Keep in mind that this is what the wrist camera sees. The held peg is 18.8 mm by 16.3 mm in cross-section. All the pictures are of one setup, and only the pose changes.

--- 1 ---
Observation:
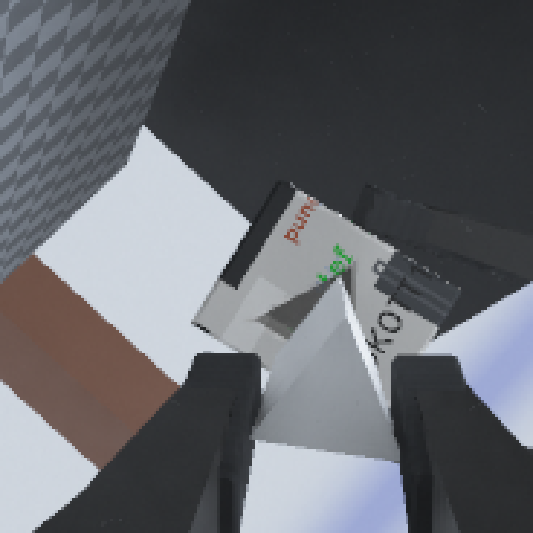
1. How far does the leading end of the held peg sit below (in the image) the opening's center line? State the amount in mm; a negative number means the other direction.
1

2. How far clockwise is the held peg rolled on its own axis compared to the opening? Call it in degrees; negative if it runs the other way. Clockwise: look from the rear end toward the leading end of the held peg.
-23
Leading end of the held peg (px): (330, 332)
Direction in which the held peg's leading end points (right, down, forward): [0.01, -0.03, 1.00]

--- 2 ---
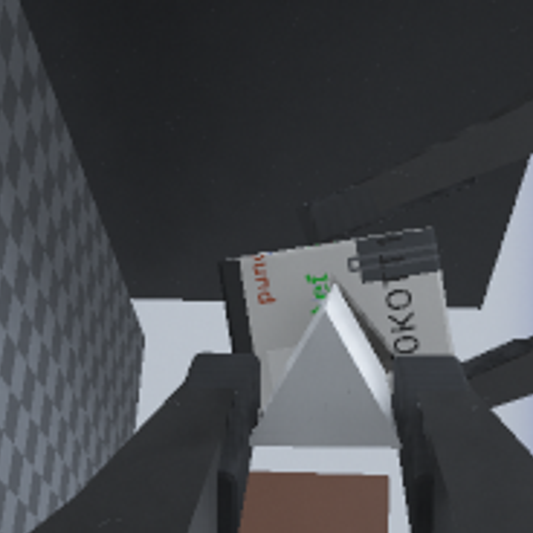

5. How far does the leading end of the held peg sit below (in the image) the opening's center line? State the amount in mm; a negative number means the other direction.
-2

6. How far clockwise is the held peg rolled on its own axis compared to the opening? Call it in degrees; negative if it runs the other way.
10
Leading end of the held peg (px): (333, 340)
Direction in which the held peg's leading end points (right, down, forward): [0.02, 0.00, 1.00]

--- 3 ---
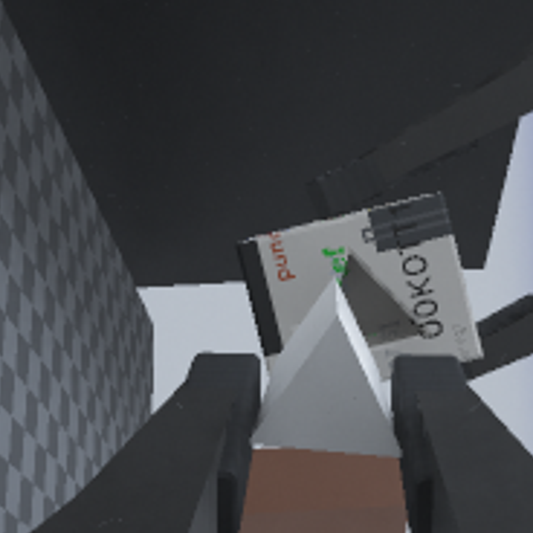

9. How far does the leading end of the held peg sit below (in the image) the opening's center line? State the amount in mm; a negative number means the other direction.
2

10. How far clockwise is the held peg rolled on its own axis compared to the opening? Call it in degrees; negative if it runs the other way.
19
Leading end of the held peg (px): (329, 333)
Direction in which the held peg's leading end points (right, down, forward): [0.01, -0.02, 1.00]

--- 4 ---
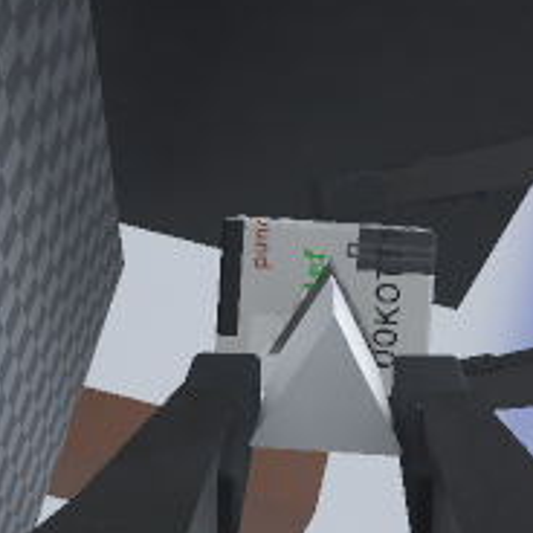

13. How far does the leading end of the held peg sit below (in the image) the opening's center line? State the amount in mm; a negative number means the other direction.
0

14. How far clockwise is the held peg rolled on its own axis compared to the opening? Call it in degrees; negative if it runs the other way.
0
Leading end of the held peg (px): (328, 332)
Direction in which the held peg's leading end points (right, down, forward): [0.00, -0.03, 1.00]
